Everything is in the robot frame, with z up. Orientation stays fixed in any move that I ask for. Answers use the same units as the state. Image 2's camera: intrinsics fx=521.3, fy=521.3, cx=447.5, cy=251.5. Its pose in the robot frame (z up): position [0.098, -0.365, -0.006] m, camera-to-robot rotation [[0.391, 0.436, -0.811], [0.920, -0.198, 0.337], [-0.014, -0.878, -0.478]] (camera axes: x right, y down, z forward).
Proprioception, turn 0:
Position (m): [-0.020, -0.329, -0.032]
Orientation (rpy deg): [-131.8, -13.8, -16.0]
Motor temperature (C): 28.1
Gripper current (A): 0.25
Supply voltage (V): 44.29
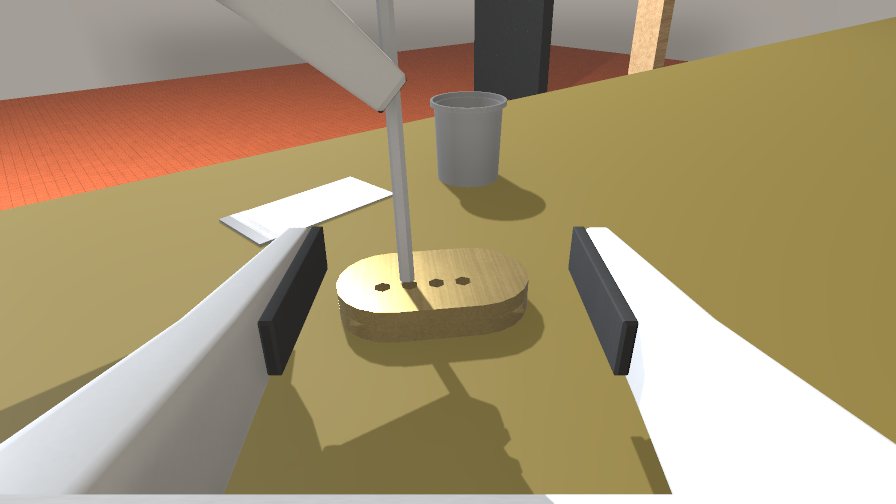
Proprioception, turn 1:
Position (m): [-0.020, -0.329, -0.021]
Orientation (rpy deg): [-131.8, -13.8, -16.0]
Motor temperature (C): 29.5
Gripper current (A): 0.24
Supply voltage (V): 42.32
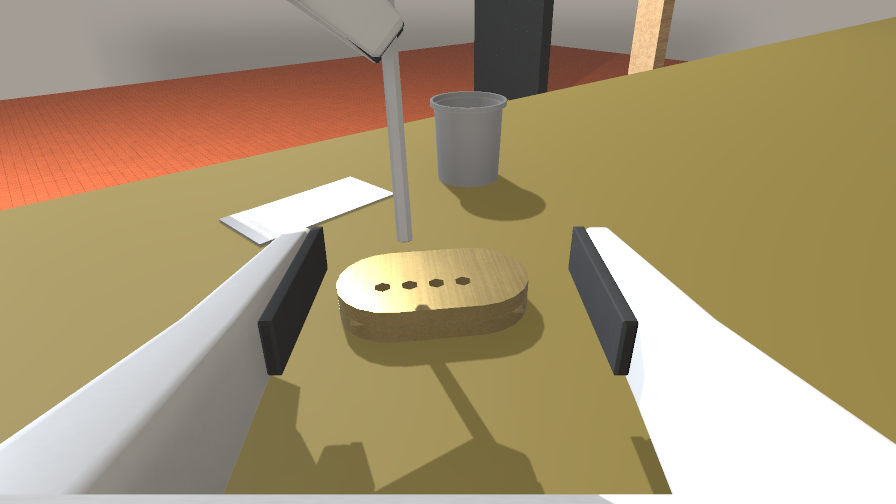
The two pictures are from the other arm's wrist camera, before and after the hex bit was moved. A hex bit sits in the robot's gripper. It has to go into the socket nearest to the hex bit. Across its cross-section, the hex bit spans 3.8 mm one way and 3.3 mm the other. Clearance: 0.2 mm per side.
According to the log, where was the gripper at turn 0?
[-0.020, -0.329, -0.032]
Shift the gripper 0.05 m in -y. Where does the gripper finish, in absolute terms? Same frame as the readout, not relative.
[-0.020, -0.379, -0.021]
